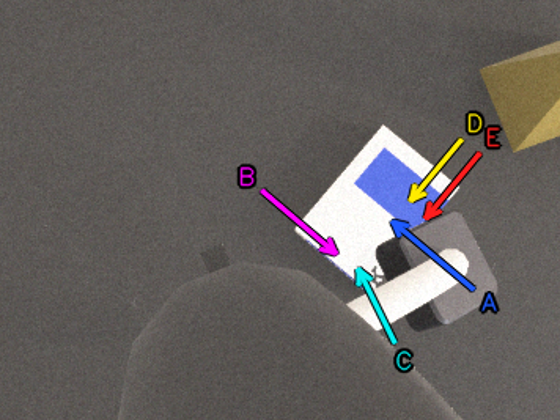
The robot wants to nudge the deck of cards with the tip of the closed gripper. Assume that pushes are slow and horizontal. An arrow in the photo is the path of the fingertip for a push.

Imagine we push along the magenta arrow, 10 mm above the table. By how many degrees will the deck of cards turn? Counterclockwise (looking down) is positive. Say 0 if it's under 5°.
32
